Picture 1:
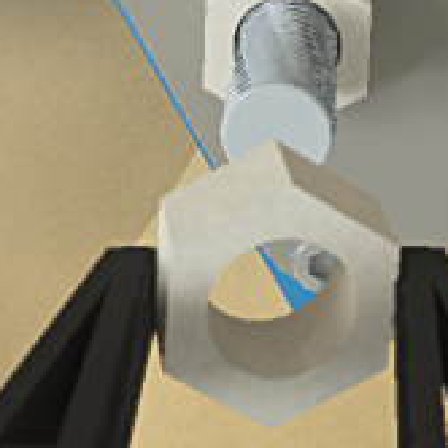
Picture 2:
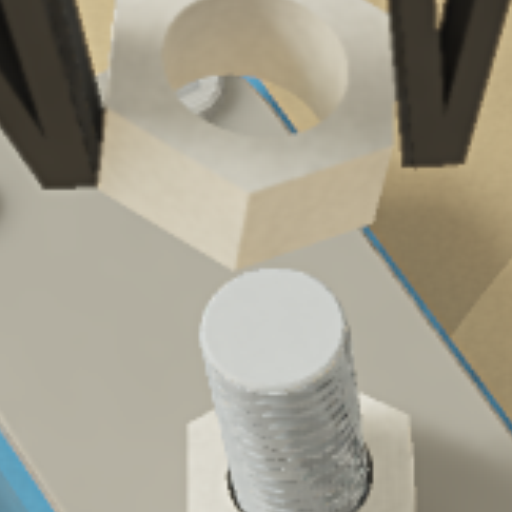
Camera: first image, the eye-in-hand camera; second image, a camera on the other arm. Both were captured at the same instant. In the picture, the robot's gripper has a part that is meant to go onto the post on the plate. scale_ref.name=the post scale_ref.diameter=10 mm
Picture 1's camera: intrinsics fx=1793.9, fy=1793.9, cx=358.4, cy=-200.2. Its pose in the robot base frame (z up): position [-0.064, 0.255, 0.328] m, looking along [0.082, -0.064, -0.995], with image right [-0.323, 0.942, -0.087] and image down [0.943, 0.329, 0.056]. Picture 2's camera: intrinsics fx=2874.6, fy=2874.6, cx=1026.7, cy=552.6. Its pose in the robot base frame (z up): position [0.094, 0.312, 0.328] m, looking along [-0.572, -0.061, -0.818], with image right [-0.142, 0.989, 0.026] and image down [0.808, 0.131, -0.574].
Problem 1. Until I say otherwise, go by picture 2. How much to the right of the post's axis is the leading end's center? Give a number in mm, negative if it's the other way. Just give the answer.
0.0
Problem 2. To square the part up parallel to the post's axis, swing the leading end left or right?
Right
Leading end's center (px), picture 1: (264, 254)
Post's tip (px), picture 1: (277, 136)
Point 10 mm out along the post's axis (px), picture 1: (271, 187)
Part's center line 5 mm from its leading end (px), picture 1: (274, 286)
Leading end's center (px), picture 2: (240, 146)
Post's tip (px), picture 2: (273, 326)
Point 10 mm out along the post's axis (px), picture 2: (259, 247)
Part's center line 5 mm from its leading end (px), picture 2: (249, 97)
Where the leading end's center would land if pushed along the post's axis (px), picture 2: (273, 326)
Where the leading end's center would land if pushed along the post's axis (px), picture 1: (277, 136)
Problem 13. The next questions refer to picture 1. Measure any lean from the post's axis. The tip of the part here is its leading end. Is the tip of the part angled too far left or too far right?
Too far left
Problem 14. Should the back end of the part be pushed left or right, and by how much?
Left, 11°
